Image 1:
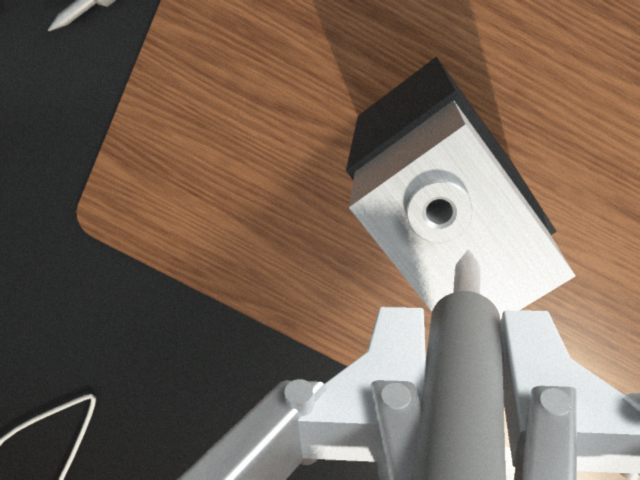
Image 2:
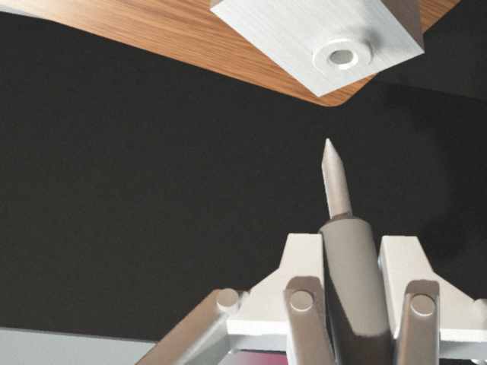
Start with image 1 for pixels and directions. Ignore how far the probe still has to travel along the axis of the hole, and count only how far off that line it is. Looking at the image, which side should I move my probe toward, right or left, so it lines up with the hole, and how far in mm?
Left, 4.5 mm

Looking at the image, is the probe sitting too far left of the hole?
No

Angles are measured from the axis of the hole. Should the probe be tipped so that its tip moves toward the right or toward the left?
Its tip should move toward the left.

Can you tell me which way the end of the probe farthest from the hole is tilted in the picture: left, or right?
Left

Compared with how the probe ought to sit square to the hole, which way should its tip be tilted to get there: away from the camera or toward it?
Away from the camera

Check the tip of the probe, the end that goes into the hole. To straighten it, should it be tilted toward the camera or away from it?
Away from it

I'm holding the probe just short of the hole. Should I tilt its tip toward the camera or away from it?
Away from the camera.
